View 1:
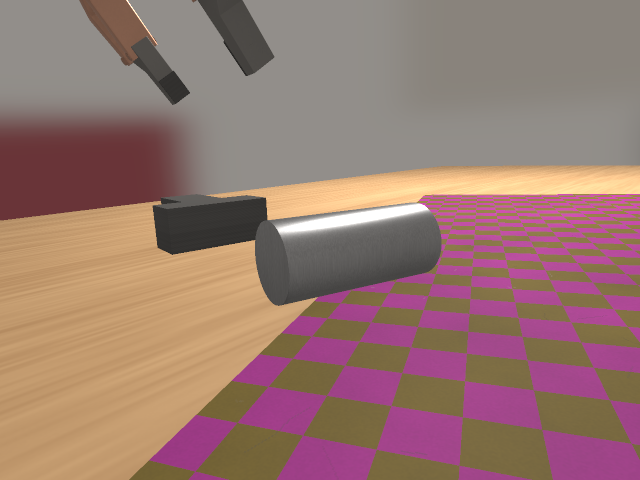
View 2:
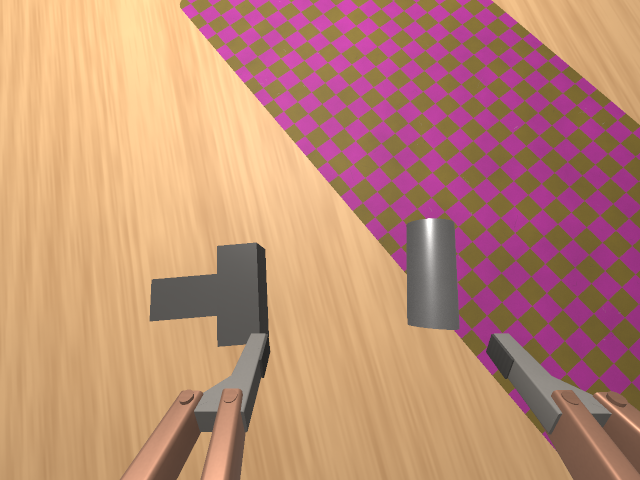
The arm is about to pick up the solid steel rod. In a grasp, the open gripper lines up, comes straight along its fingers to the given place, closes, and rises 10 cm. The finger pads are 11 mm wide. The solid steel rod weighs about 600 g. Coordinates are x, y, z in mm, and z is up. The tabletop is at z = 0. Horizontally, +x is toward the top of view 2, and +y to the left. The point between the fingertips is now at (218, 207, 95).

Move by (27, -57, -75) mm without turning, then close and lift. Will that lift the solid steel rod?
Yes.
